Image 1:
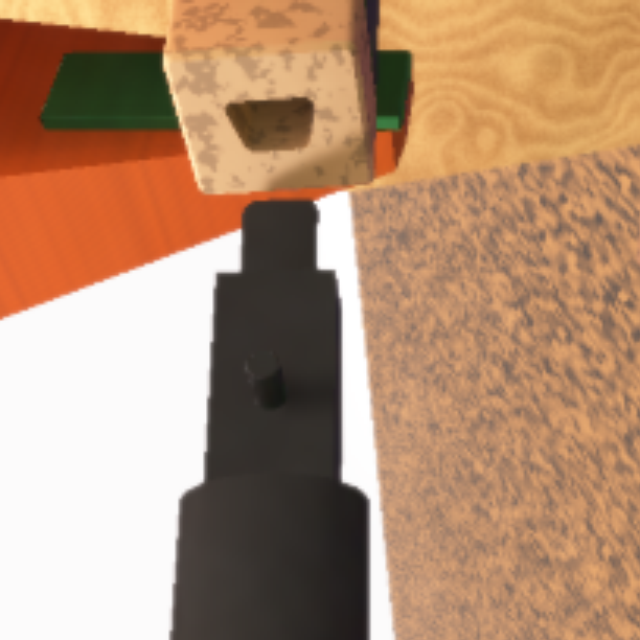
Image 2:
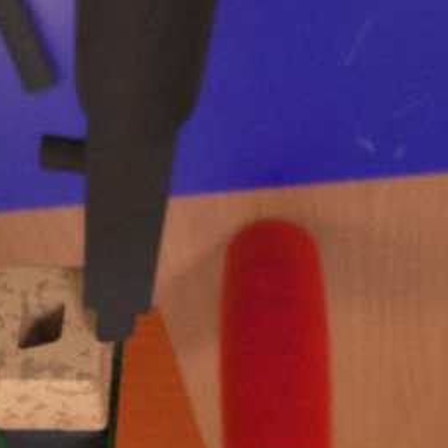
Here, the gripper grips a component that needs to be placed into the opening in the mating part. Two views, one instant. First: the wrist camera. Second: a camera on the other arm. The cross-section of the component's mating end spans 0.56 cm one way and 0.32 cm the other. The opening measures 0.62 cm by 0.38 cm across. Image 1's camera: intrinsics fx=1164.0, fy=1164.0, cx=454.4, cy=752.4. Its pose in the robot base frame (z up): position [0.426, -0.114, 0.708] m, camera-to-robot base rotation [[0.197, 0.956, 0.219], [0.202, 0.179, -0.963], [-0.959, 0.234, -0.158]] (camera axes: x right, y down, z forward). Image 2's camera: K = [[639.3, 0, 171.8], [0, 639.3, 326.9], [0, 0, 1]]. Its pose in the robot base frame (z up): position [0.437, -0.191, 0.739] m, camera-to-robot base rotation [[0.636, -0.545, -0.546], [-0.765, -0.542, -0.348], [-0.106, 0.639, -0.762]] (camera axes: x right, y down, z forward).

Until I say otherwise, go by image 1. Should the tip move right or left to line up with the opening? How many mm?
left, 1.3 mm

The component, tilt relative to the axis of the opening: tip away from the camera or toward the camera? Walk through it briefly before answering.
If it were straight, the component would be seen about 38° from end-on
It's seen about 46° from end-on
Its tail end leans 46 - 38 = 8° away from the camera, so its tip points toward the camera
Final answer: toward

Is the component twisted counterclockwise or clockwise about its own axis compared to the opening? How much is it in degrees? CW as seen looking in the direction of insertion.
clockwise, 2°

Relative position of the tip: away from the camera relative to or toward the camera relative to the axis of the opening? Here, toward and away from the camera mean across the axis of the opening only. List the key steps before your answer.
Image 1: tip at (284, 213), opening at (273, 125)
Image 2: tip at (116, 322), opening at (42, 320)
Let g be the gap along the axis, d the offset away from image 1's camera, and s the offset to the right in image 1
s ≈ 1.3 mm
In image 1 it looks 5.5 mm out along the axis: 0.57 g + 0.82 d - 0.01 s = 5.5
In image 2 it looks -2.1 mm out along the axis: 0.6 g - 0.48 d + 0.64 s = -2.1
Solving: g = 0.3 mm, d = 6.5 mm
Final answer: away

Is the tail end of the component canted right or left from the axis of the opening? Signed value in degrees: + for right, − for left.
2

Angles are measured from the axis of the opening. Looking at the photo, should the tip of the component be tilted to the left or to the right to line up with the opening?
To the right.
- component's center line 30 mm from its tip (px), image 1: (272, 573)
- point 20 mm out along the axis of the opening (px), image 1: (254, 333)
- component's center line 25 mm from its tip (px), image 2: (140, 63)
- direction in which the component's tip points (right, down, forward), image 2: [-0.12, 0.56, 0.82]
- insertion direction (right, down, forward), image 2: [0.02, 0.57, 0.82]
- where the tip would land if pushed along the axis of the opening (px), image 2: (117, 324)
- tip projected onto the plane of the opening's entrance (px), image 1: (284, 209)

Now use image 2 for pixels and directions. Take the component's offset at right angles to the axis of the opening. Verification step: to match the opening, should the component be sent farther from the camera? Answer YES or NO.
YES

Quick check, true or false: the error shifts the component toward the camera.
True
